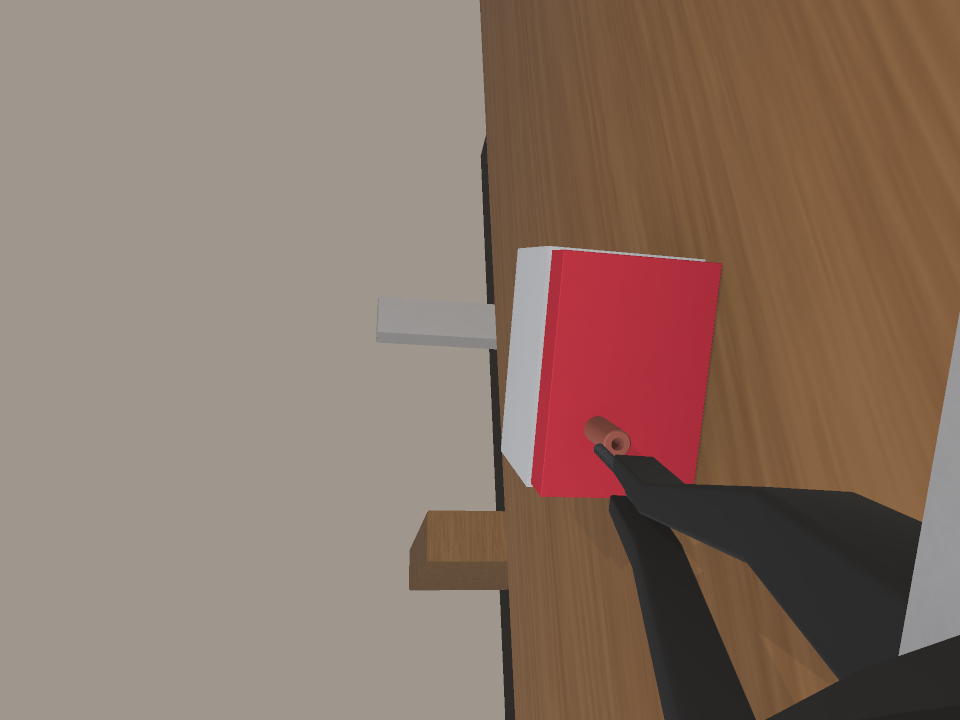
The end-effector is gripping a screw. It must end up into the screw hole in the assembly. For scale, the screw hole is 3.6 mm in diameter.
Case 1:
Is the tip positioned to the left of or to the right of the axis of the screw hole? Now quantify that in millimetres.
8 mm left
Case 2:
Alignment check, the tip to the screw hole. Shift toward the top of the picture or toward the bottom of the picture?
Down
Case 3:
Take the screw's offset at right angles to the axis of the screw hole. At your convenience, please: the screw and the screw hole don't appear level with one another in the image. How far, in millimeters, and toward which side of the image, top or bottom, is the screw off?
Toward the top, 1 mm
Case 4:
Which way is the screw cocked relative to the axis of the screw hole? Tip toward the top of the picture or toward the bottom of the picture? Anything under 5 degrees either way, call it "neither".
Up
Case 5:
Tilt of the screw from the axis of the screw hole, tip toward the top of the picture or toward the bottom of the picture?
Up
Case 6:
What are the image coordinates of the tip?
x=598, y=448
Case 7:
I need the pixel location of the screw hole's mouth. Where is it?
x=617, y=444
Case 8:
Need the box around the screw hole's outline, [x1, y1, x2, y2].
[611, 437, 624, 450]
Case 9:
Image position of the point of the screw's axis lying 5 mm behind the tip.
x=606, y=456
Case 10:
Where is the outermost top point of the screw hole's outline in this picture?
x=617, y=437
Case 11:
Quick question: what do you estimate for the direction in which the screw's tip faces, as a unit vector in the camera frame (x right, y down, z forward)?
[-0.23, -0.29, 0.93]
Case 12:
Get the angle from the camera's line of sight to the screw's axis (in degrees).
34.0
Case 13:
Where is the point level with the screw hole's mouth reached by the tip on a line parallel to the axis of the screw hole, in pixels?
x=589, y=441
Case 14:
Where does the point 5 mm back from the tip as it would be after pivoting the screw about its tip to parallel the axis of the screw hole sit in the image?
x=605, y=454
